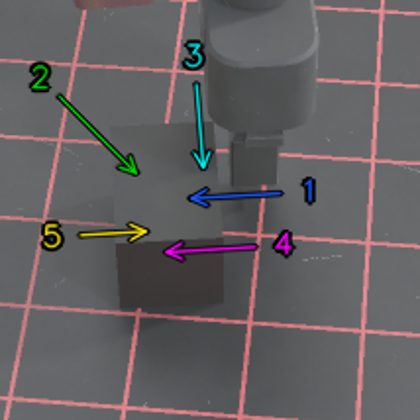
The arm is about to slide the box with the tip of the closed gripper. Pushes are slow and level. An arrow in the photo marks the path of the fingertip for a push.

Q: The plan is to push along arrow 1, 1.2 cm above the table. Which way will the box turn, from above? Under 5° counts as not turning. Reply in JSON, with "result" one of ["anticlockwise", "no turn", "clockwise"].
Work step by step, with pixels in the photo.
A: The push goes from (280, 193) to (191, 198).
In the photo, it goes mostly left.
The center of mass is at (166, 214). Projected to the push's height, it's at (167, 230).
The push's line passes above the center of mass.
Pushing left, above the center of mass, turns it counterclockwise.
Answer: {"result": "anticlockwise"}
